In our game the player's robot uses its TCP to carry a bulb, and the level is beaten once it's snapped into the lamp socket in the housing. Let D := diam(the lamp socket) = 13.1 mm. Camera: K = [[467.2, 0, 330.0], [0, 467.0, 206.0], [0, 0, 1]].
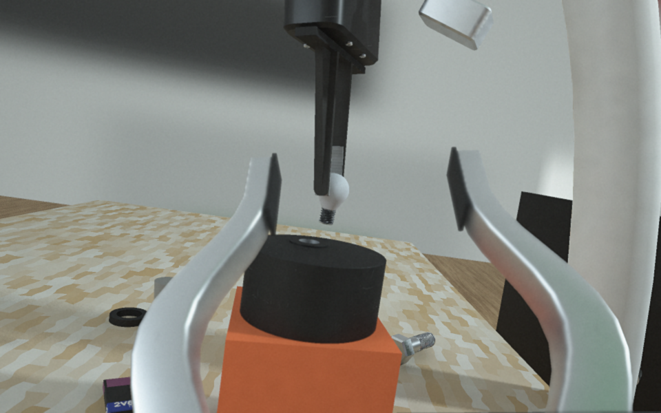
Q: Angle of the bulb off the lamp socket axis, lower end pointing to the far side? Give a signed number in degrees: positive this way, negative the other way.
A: 5
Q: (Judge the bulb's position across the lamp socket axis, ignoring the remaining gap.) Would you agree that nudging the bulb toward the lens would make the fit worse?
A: No
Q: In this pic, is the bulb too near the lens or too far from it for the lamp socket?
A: Too far
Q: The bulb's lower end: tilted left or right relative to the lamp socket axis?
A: Left
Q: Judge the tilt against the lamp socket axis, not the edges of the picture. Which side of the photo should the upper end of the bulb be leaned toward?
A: The left.
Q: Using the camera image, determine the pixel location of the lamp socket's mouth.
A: (309, 241)
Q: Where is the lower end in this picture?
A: (325, 222)
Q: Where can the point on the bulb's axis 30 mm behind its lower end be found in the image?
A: (333, 185)
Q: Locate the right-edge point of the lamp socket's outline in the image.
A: (319, 242)
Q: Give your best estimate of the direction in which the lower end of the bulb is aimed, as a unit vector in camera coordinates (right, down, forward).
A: [-0.20, 0.96, 0.19]
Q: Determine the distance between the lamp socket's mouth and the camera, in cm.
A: 29.7 cm
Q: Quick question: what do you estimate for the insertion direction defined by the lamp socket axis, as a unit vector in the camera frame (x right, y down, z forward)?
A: [-0.14, 0.98, 0.11]
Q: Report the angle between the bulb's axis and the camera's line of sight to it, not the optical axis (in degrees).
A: 77°
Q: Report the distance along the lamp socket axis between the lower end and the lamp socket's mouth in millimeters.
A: 3.3 mm
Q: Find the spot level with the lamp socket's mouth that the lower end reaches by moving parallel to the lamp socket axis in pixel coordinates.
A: (325, 227)
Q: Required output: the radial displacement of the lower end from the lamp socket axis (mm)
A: 69.2 mm
